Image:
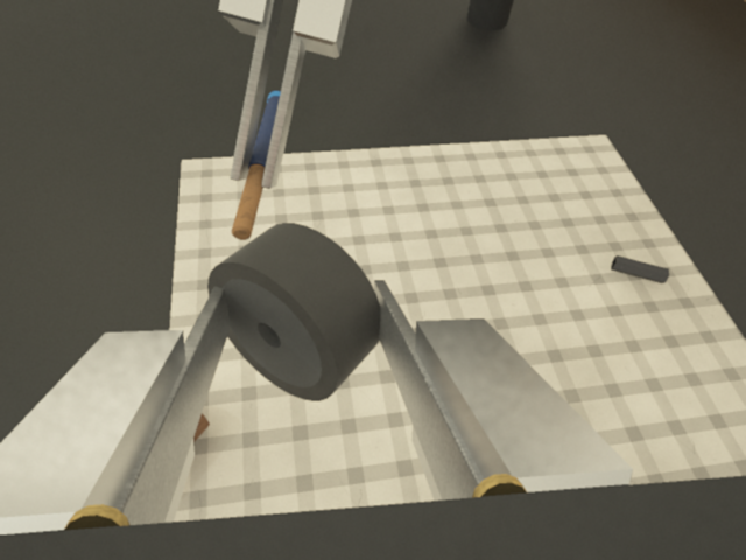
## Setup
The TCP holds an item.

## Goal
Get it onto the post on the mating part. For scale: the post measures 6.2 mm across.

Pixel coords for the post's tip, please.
[240, 235]

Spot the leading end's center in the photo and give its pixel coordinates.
[319, 290]

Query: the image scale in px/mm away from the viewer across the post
2.3

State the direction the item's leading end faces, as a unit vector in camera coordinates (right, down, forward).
[0.58, -0.54, 0.61]

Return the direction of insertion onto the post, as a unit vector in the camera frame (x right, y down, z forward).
[0.03, -0.75, 0.67]

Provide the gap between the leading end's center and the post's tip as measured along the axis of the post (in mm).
19.4 mm

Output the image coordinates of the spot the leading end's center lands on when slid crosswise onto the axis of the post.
[227, 283]

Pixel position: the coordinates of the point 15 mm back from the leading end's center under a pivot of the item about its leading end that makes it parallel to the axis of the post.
[314, 334]

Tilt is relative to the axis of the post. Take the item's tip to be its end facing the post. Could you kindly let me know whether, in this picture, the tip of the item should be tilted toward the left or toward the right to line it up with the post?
The tip should be tilted toward the left.

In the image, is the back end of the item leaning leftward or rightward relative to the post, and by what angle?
Leftward, 34°
